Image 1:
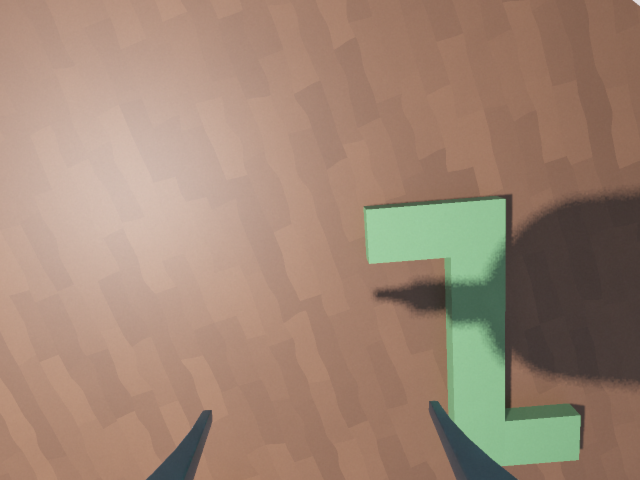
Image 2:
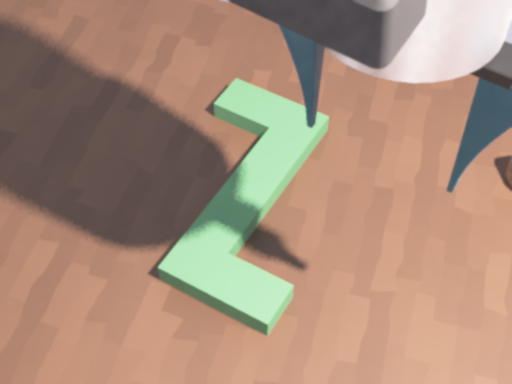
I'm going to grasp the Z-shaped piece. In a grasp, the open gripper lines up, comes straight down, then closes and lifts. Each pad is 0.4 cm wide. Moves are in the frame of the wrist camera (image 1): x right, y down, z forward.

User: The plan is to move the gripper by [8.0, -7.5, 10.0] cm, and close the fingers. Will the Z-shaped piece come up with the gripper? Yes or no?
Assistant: No

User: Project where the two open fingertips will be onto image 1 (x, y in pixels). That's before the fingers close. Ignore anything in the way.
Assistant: [411, 196] and [540, 192]

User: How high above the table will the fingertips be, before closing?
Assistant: 0.6 cm

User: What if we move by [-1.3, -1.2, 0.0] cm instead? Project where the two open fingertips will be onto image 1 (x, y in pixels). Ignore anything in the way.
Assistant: [169, 374] and [386, 365]

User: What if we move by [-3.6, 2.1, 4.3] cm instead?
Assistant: [144, 429] and [313, 422]
